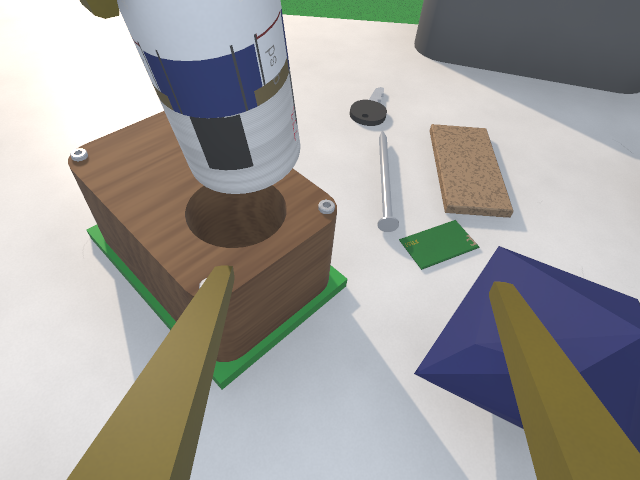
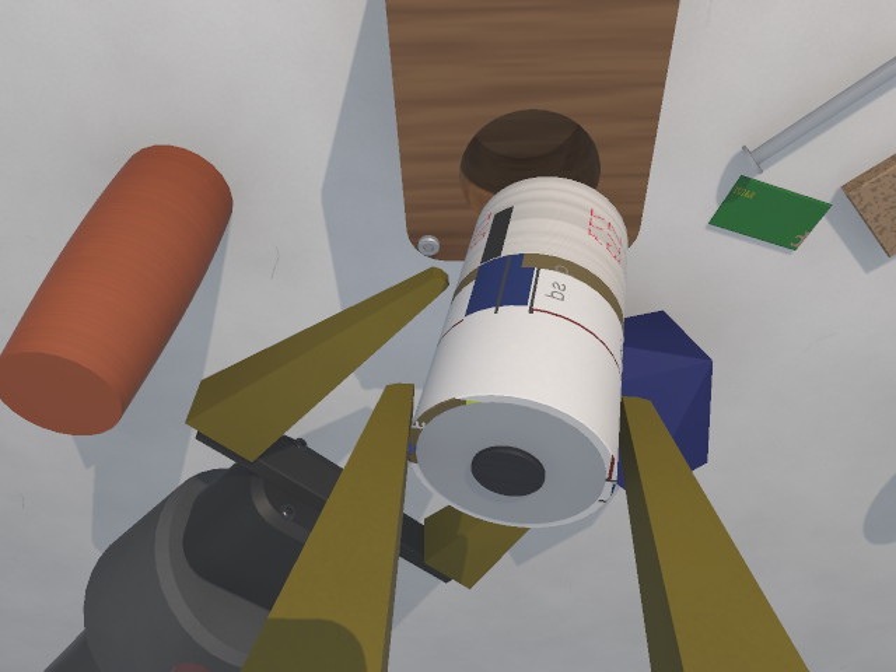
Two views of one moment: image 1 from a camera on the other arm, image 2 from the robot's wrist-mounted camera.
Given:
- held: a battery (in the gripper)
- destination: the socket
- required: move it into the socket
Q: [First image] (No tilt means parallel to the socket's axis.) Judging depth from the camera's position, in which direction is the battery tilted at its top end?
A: Toward the camera's position
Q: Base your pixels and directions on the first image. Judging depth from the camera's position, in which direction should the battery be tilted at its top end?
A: Away from the camera's position
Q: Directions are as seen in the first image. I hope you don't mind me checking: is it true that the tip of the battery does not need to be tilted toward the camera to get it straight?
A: No
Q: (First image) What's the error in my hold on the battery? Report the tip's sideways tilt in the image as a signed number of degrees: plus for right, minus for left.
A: 8°
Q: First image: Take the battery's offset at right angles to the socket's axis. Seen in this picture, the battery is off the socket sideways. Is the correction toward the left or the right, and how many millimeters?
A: Toward the left, 4.5 mm
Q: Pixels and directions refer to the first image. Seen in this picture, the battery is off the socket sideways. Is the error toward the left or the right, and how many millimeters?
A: Toward the right, 4.5 mm
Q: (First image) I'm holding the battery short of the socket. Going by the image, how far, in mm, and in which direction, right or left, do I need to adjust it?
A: 4.5 mm, left
